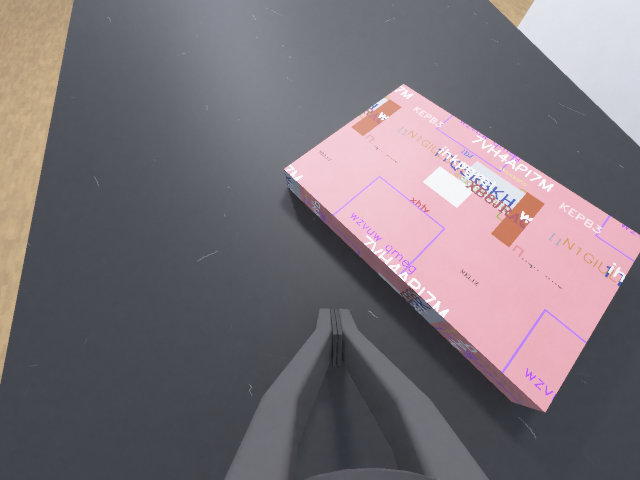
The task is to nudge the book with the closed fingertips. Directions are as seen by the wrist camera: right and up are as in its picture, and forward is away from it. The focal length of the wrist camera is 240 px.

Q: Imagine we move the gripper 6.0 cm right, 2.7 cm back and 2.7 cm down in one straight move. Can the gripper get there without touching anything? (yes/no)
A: yes

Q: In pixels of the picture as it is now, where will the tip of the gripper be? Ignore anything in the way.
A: (448, 389)

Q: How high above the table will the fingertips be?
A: 1.9 cm

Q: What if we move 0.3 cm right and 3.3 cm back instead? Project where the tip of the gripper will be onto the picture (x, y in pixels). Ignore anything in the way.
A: (342, 343)

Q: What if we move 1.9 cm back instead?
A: (335, 333)
